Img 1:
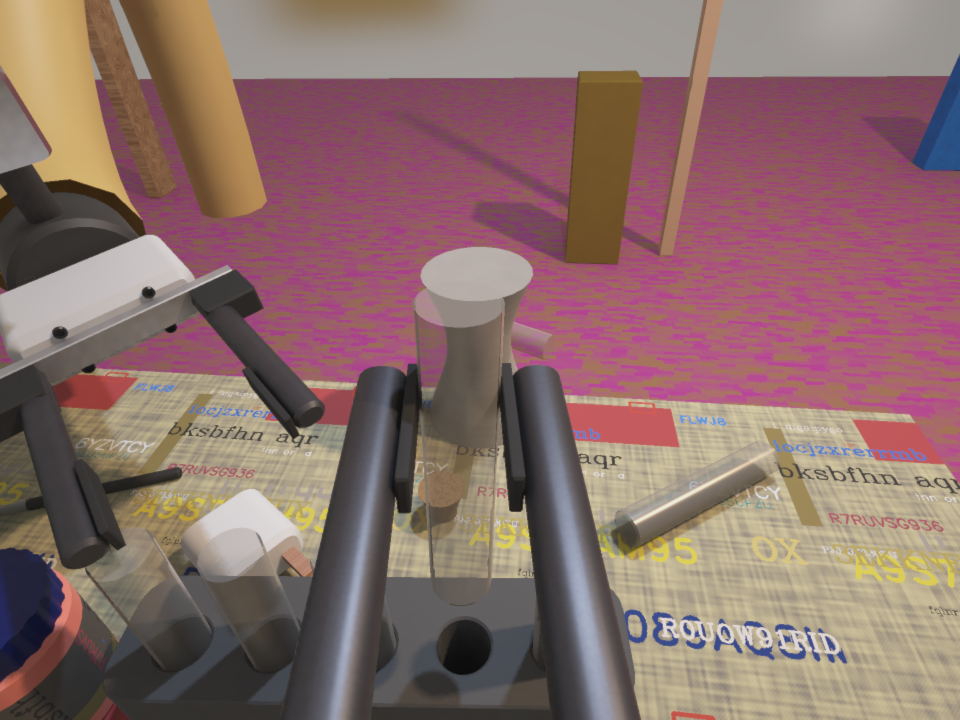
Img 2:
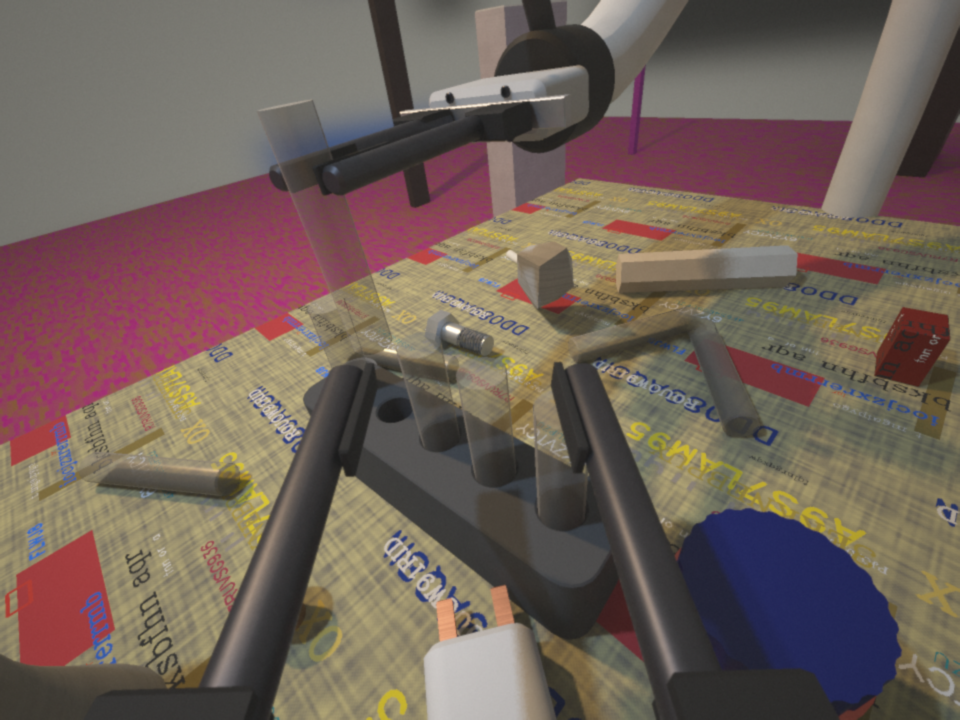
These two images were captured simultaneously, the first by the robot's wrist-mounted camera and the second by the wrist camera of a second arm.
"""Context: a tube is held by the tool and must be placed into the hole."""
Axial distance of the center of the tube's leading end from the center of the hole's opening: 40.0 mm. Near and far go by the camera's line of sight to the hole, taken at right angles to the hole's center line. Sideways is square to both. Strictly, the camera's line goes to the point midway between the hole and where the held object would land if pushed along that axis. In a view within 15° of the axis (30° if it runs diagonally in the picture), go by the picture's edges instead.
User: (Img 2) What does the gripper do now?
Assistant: Swing the tube's top 2° to the right, pivoting on its tip. Move the tube 0.8 mm nearer to the camera. Then push it straight in.
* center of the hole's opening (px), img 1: [463, 645]
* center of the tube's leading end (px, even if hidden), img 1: [461, 579]
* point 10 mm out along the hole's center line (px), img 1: [462, 630]
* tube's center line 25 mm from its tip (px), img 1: [460, 526]
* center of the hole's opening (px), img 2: [395, 408]
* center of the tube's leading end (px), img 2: [373, 344]
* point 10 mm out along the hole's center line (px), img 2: [390, 394]
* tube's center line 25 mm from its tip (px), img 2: [355, 296]
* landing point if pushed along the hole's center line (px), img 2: [394, 408]
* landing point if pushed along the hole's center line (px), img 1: [466, 645]
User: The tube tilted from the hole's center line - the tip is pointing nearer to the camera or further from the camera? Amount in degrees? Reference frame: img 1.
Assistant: 1° nearer
